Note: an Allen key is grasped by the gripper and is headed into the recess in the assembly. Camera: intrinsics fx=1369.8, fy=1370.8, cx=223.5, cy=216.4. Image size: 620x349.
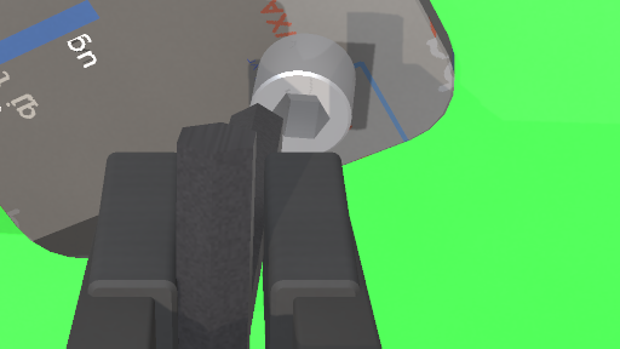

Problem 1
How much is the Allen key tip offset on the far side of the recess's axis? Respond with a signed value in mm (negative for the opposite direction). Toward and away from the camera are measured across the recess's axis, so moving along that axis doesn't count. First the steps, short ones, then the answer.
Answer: Tip at x=257, y=130, recess at x=300, y=116
Gap along the axis ≈ 10.0 mm
Pushed straight in, it lands at x=265, y=88
Its miss has a component of 21.7 px toward the camera
Scale that way ≈ 6.2 px/mm
Offset = 21.7 / 6.2 = 3.5 mm
So: -3.5
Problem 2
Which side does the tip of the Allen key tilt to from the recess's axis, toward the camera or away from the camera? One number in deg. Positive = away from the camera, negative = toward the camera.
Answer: 15
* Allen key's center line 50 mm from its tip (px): x=216, y=308
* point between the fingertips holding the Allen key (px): x=224, y=217
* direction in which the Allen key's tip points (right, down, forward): [0.10, -0.40, 0.91]
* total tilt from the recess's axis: 15°
